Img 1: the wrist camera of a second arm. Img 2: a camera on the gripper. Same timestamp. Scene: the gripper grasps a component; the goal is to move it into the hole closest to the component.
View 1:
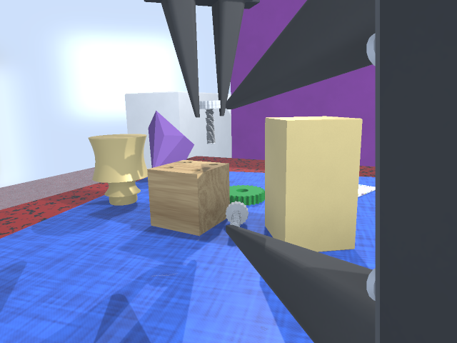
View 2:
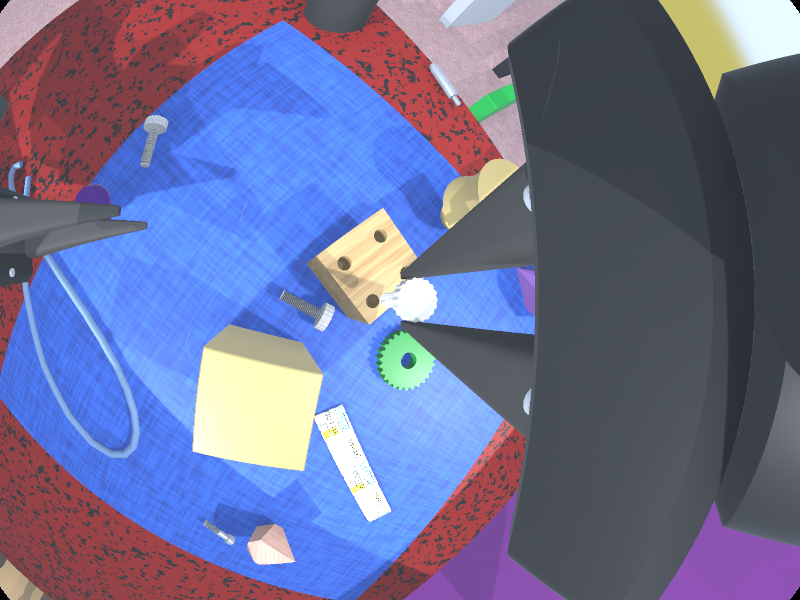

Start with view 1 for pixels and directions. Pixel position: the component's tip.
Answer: (211, 143)
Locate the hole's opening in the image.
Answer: (213, 164)
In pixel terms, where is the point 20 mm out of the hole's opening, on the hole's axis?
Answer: (213, 141)
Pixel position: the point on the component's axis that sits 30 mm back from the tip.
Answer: (209, 108)
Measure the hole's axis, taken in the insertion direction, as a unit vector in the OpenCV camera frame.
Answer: [0.02, 0.98, 0.19]
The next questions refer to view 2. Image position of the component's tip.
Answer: (386, 299)
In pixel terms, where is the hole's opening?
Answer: (372, 301)
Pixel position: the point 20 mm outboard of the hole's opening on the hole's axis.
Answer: (385, 302)
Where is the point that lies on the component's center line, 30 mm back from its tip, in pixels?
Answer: (411, 299)
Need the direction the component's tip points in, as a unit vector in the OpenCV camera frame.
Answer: [-0.41, 0.00, 0.91]
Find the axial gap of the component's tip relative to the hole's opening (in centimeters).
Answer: 1.83 cm
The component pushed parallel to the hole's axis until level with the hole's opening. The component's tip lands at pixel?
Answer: (375, 299)
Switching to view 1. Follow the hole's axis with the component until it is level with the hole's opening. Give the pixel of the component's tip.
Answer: (211, 164)
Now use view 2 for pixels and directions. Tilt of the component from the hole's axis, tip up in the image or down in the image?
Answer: down
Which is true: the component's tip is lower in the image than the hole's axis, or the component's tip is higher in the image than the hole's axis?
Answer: higher
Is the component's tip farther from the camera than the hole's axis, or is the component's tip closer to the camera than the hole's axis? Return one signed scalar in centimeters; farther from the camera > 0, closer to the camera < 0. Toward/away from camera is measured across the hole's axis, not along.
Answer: 0.13
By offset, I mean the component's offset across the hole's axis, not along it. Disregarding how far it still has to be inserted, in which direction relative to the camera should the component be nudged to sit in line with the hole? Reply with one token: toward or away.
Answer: toward
